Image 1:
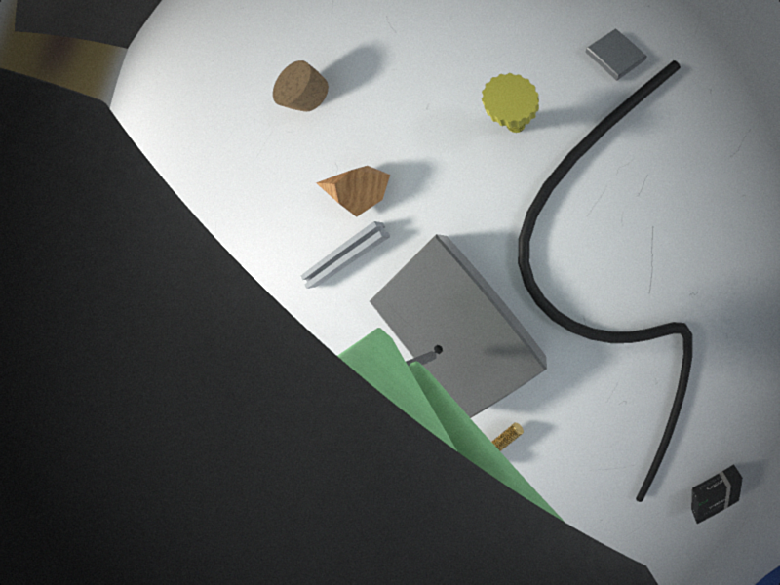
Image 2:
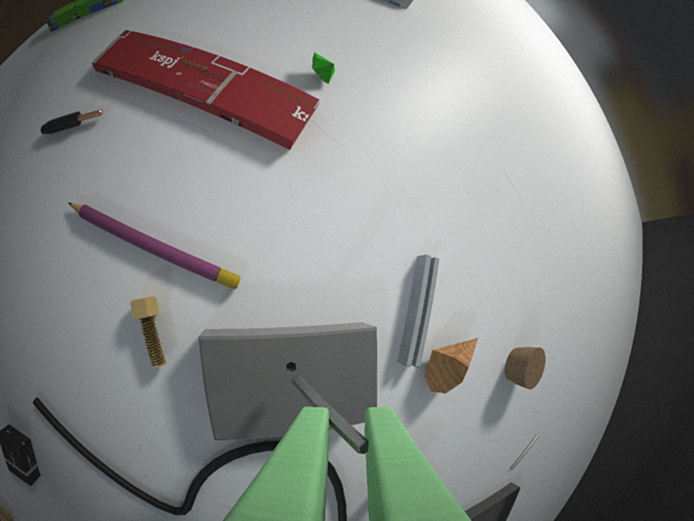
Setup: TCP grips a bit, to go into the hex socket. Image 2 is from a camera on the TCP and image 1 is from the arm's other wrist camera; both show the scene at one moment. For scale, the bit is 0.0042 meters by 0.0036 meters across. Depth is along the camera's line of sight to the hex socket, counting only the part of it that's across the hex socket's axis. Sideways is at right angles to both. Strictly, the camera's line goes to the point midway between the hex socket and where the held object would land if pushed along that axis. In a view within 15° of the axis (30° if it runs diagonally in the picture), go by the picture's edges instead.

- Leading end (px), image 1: (432, 355)
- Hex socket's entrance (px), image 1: (438, 349)
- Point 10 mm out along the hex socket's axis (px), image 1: (431, 356)
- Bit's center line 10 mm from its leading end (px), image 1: (423, 359)
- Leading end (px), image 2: (296, 379)
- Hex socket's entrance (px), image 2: (291, 366)
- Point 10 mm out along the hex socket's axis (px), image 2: (295, 374)
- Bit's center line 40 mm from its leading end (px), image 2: (349, 433)
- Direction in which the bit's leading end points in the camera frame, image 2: [-0.49, 0.01, 0.87]
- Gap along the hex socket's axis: 11.5 mm
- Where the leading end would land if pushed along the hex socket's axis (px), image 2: (291, 370)
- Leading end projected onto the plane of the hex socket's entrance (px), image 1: (440, 347)

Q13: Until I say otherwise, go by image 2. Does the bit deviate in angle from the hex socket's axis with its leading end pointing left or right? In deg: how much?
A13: Left, 7°

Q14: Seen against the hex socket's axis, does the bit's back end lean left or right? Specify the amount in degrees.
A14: Right, 7°

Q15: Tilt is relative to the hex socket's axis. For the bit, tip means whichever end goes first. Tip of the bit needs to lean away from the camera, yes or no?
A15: Yes

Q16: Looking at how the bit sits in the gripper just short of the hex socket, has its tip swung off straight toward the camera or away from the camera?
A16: Its tip has swung 7° toward the camera.

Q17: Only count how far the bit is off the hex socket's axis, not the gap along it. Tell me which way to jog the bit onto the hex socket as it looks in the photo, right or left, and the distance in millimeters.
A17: Right, 0.7 millimeters

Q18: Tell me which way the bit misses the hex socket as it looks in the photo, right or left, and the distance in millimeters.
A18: Left, 0.7 millimeters
